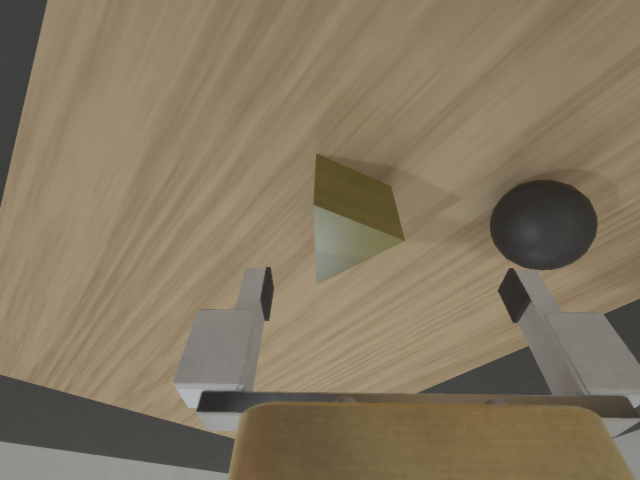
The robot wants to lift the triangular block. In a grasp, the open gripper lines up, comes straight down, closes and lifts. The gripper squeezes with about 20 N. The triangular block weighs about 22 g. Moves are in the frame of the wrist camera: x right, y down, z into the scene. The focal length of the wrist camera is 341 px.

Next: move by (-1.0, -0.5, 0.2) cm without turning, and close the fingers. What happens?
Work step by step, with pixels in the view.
Open fingertips: (246, 263) and (472, 264)
Their height above the table: 4.2 cm
Way in: clear.
Between the pads: nothing. They close 0.6 cm short of it.
Answer: The fingers miss it, and close on air.

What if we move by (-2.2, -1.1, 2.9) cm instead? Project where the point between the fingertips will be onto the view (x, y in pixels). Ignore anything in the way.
(323, 246)

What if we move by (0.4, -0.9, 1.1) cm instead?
(391, 252)

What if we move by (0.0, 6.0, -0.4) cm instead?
(389, 454)

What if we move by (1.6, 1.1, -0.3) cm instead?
(434, 311)

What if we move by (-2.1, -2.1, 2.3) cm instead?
(326, 224)

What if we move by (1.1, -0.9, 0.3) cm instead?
(415, 253)
